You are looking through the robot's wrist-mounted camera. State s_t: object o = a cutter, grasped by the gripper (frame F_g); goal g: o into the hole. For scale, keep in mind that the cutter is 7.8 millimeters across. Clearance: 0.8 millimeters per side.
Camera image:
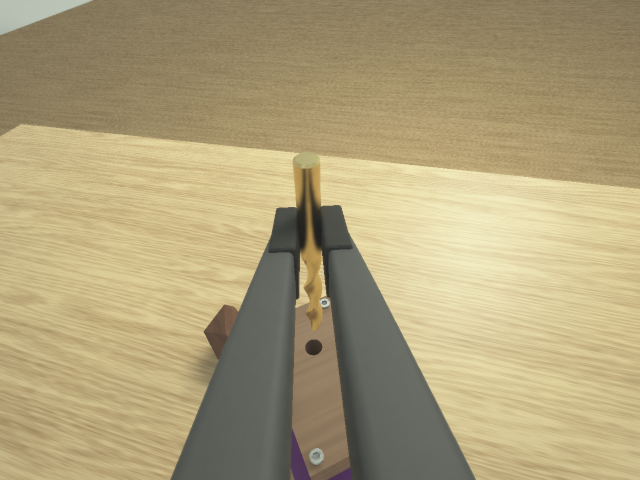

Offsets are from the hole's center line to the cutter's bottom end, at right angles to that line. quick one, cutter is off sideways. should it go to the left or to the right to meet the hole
to the left
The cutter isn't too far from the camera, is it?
No, it isn't.
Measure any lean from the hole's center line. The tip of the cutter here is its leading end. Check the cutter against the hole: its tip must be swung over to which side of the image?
Right
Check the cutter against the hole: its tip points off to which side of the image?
Left
